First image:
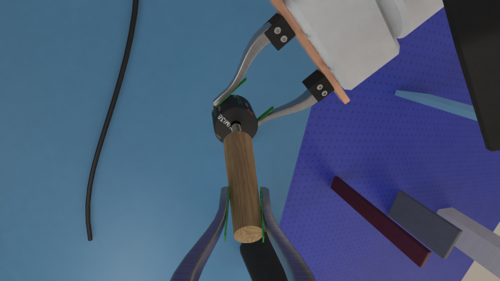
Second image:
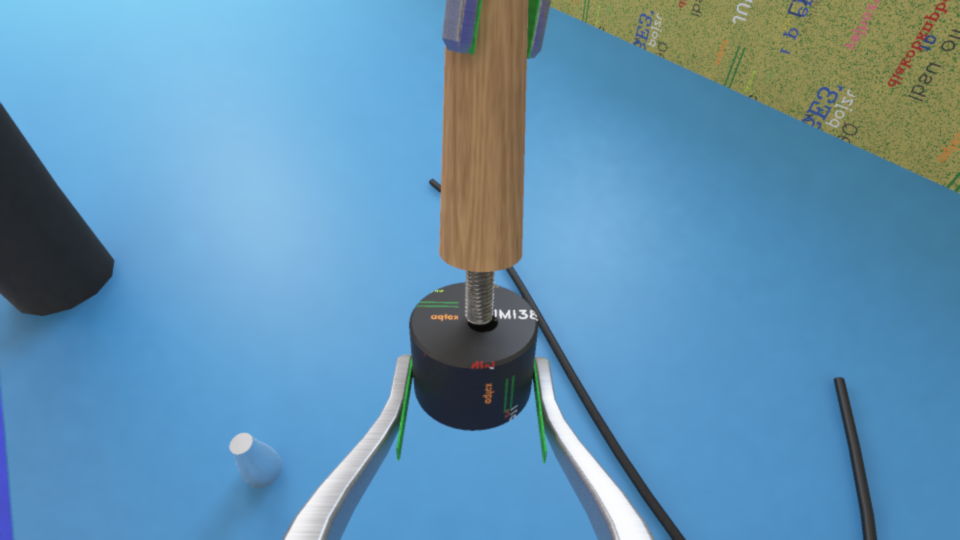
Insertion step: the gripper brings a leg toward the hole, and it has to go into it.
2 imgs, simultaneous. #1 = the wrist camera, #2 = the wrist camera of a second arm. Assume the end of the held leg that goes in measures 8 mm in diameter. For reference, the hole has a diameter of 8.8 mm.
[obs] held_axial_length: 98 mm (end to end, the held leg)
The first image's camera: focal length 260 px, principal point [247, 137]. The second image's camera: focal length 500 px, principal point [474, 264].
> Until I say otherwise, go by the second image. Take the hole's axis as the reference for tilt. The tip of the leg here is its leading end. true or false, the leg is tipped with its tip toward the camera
true
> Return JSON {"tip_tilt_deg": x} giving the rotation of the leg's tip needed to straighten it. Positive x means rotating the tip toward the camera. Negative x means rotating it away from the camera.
{"tip_tilt_deg": -6.4}
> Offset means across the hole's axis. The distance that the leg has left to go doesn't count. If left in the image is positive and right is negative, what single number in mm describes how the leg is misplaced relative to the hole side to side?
+1.1 mm
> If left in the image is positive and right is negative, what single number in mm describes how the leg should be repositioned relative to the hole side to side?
-1.1 mm
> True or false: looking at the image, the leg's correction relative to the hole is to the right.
True
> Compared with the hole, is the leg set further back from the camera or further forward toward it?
Further back
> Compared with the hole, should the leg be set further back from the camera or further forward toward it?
Further forward
